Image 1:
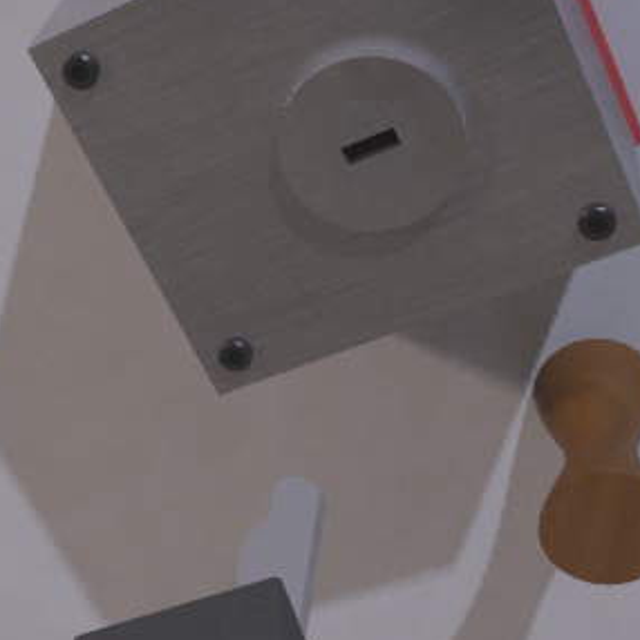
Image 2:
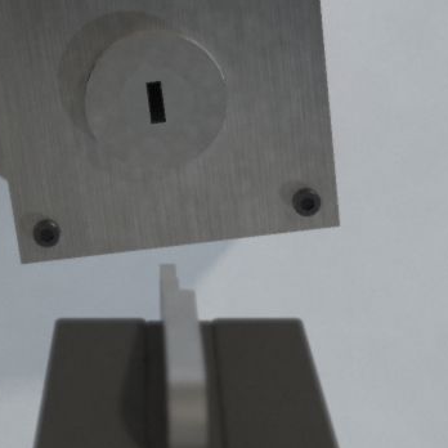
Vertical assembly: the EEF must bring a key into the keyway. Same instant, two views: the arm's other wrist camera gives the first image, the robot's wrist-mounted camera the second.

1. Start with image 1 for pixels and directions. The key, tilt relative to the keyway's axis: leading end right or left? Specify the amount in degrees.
0°
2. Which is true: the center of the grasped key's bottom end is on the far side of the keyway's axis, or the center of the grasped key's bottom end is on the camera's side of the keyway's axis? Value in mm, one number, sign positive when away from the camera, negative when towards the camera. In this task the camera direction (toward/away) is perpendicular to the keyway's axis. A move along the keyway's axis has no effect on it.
+1.4
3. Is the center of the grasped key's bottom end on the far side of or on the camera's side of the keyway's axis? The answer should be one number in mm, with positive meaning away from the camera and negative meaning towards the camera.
+1.4
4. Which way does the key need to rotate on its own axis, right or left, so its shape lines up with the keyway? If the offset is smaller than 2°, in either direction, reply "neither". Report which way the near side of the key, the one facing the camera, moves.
left
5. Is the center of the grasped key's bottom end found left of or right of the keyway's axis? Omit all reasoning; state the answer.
left
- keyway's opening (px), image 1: (370, 146)
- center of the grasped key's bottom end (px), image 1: (291, 485)
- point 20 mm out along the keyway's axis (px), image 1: (360, 210)
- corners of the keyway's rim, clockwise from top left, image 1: (340, 148), (393, 127), (401, 144), (348, 165)
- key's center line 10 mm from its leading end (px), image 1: (279, 550)
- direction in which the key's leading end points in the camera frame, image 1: [0.17, -0.51, 0.84]
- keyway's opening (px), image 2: (155, 102)
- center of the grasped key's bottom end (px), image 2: (167, 271)
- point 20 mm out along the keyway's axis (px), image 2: (158, 138)
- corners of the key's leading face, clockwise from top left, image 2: (159, 263), (175, 263), (175, 279), (159, 279)
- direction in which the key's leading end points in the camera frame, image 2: [0.00, -0.29, 0.96]
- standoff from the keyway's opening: 77.8 mm
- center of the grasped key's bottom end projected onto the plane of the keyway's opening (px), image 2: (153, 88)
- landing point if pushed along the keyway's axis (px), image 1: (353, 153)
